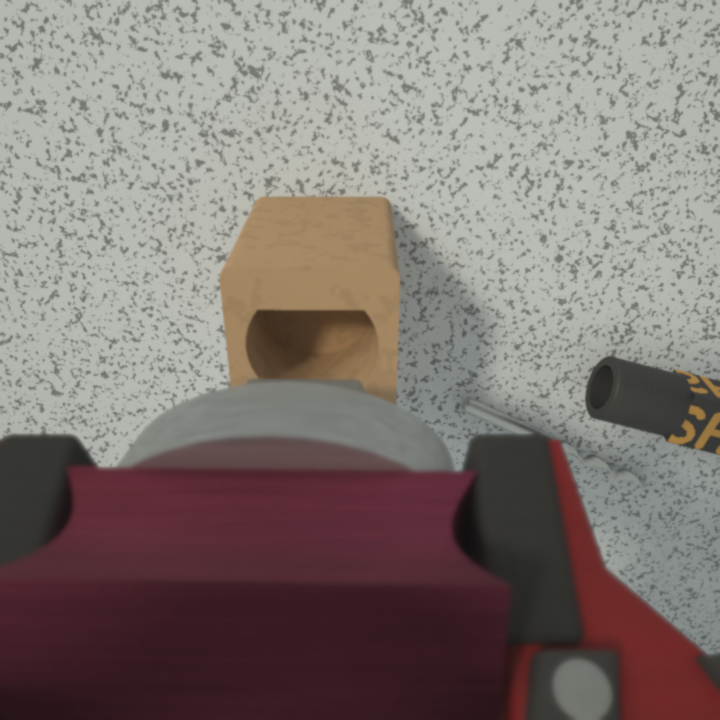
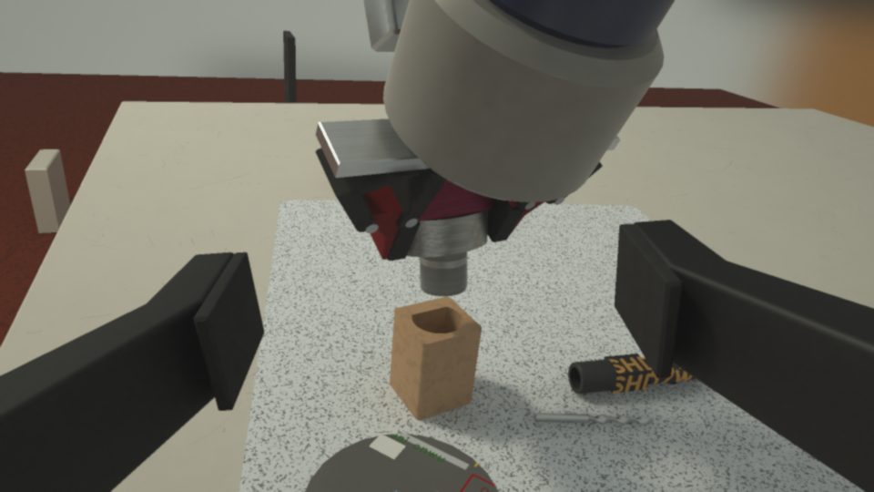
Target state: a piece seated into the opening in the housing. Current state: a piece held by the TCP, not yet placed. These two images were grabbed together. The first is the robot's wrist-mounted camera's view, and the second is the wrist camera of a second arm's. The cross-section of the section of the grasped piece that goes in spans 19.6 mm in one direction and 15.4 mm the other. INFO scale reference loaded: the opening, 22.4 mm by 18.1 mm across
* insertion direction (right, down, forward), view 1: [0.01, -0.48, 0.88]

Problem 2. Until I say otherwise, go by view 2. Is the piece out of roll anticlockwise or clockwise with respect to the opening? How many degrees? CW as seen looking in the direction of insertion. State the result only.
0°
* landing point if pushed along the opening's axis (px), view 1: (312, 358)

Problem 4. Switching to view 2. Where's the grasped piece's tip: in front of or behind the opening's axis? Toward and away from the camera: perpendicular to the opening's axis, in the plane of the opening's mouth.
in front

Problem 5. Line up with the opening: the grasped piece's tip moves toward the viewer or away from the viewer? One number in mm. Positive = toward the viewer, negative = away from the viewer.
-1.8
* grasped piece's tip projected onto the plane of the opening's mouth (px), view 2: (440, 321)
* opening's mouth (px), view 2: (437, 318)

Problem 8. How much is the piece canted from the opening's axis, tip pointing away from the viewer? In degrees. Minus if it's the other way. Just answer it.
-7
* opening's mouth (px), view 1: (312, 347)
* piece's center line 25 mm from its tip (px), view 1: (284, 501)
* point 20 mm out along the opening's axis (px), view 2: (441, 278)
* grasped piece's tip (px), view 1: (305, 412)
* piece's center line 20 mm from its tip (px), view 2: (443, 241)

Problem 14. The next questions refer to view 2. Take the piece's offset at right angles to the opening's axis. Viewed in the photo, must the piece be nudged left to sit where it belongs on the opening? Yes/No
Yes

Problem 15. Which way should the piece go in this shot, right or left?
It should go left.
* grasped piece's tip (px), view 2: (443, 287)

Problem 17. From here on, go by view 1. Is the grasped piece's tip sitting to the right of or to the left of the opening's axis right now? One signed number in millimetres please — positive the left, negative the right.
-0.3
